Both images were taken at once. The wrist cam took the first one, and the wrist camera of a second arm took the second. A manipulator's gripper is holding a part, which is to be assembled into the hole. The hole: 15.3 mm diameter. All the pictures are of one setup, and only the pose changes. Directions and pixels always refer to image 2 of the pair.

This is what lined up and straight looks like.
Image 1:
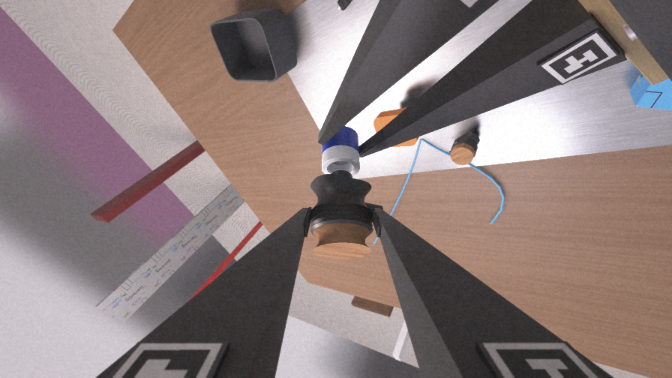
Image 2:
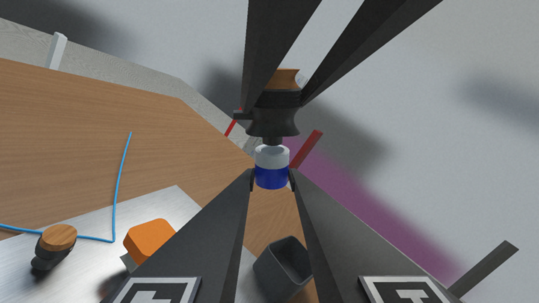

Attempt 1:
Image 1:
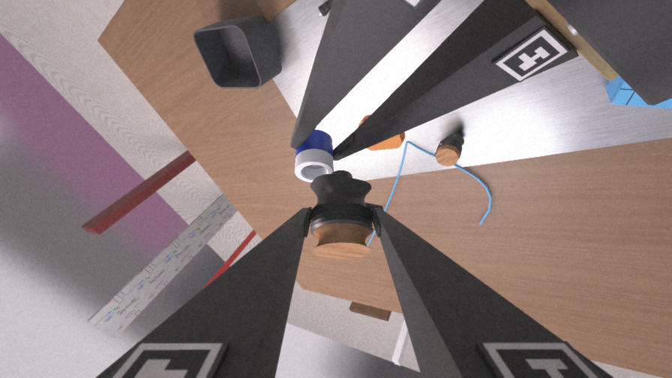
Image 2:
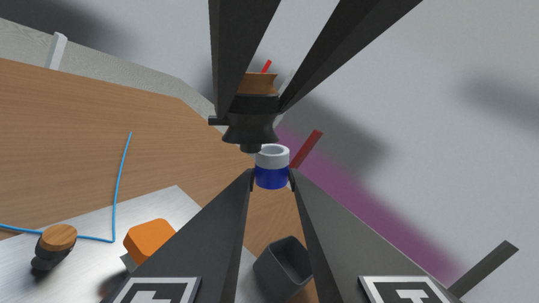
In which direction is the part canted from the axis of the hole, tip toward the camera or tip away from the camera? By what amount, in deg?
toward, 2°
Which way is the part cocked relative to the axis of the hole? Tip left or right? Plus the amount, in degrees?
left, 1°
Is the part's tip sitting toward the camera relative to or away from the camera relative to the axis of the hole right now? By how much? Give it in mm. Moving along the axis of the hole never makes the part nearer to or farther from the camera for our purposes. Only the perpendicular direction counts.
toward, 7.5 mm
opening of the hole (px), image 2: (272, 149)
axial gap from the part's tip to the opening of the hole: 2.5 mm

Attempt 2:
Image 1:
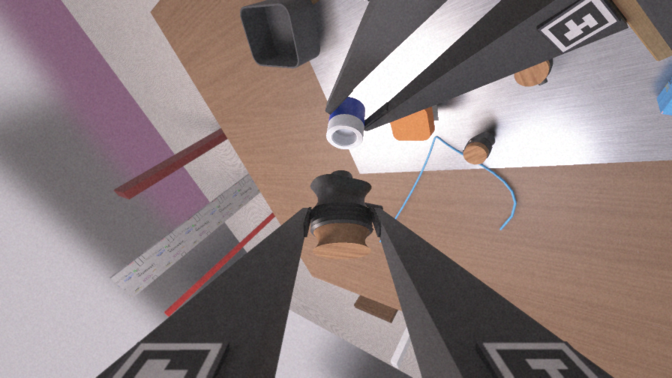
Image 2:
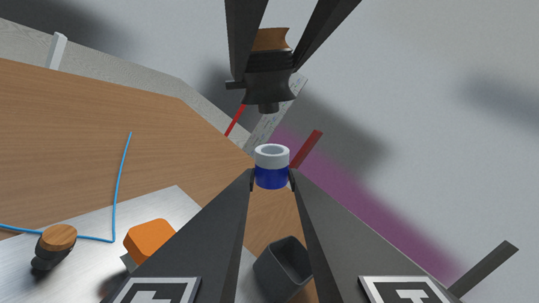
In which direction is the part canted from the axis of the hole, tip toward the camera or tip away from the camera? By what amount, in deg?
away, 3°
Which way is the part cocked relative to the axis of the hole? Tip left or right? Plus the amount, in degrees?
right, 6°
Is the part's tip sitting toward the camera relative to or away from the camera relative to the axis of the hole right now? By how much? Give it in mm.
away, 4.1 mm
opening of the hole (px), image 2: (272, 149)
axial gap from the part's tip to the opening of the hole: 24.7 mm

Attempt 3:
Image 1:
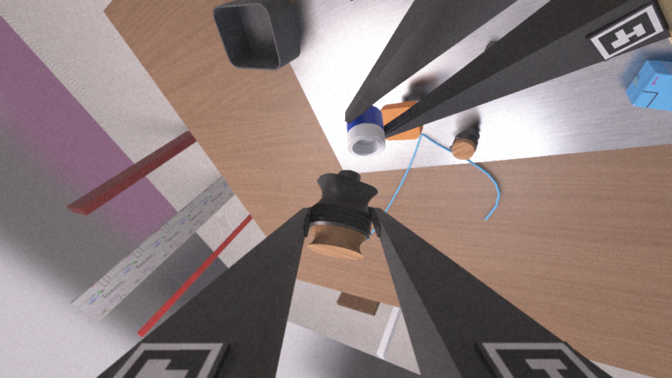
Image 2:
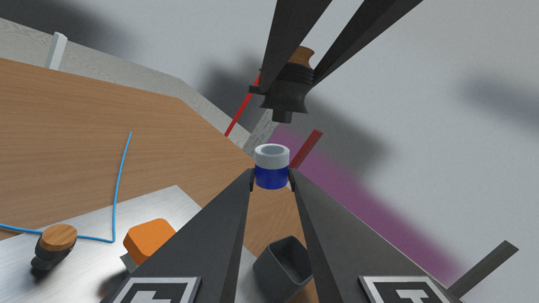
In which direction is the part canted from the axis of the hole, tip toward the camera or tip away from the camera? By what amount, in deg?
toward, 11°
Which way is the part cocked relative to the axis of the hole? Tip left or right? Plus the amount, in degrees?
left, 6°
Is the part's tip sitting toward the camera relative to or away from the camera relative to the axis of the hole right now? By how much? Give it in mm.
away, 9.9 mm
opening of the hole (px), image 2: (272, 149)
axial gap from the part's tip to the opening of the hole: 16.3 mm

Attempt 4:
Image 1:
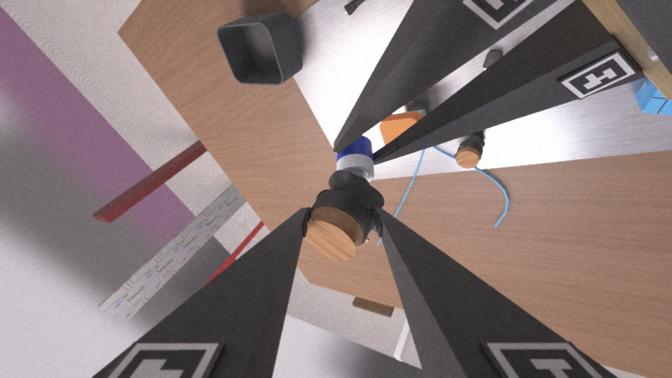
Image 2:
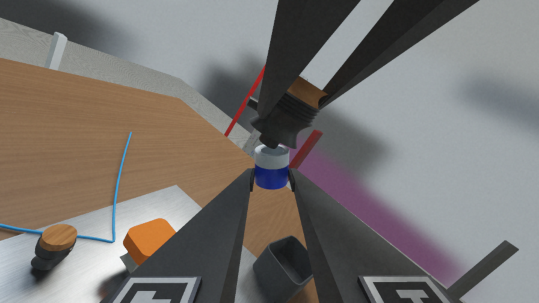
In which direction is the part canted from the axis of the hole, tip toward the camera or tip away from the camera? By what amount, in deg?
away, 1°
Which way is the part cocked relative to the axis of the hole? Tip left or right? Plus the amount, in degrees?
left, 29°
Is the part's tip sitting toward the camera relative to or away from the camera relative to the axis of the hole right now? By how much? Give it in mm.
toward, 0.3 mm
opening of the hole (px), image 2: (272, 149)
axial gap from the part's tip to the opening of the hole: 4.5 mm
